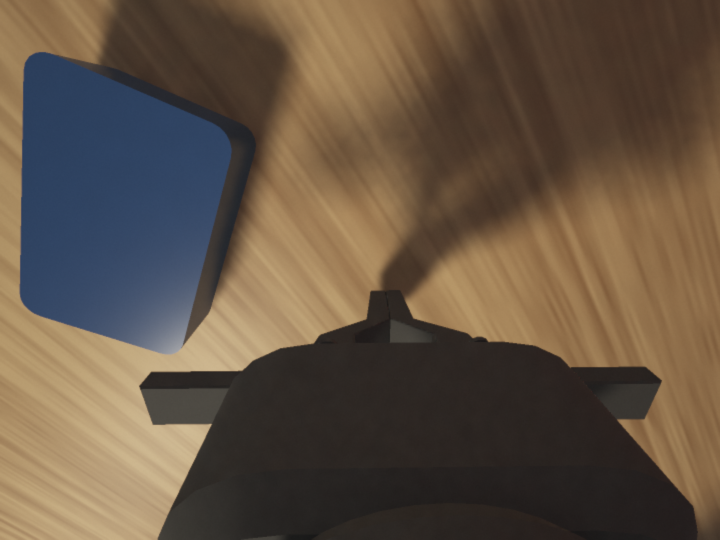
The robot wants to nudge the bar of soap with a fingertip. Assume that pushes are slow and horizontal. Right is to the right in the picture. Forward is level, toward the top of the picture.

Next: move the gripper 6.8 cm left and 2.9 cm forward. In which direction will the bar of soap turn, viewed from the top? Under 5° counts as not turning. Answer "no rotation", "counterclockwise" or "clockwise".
no rotation

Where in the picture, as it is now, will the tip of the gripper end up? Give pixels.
(187, 231)

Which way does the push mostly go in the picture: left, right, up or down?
left

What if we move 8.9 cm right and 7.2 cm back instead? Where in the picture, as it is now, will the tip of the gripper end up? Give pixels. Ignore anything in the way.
(569, 439)
